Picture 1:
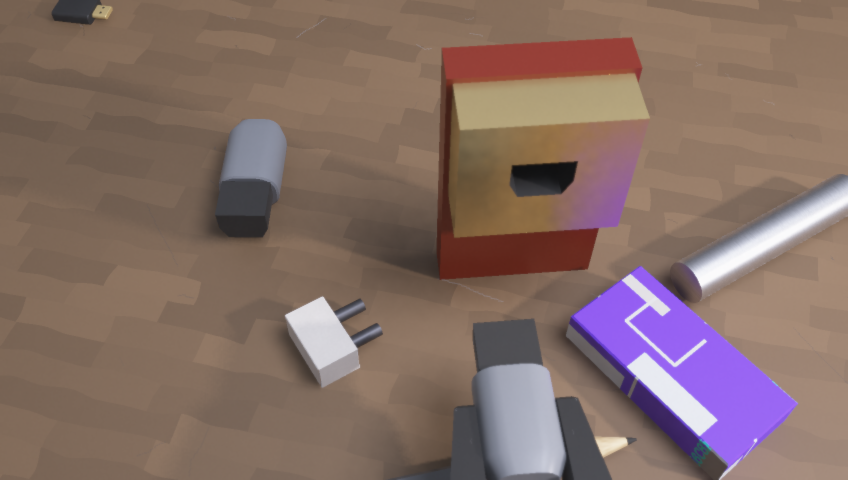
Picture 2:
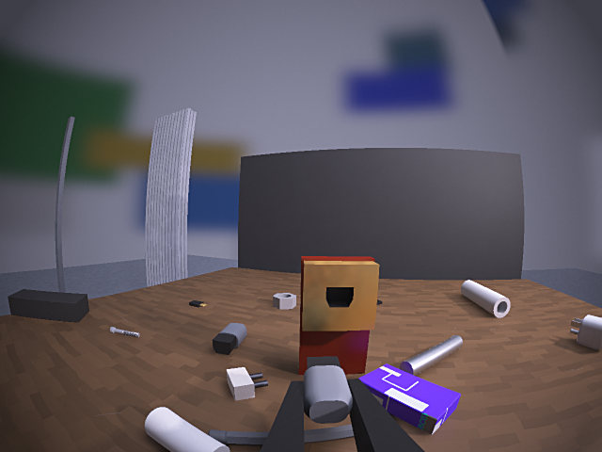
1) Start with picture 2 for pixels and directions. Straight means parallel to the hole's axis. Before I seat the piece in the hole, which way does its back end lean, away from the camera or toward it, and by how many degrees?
Toward the camera, by 5 degrees.
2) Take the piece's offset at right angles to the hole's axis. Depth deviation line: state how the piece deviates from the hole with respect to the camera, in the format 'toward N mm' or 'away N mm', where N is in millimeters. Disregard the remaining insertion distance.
away 32.3 mm
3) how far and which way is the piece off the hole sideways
23.8 mm left
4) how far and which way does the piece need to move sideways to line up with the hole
23.8 mm right
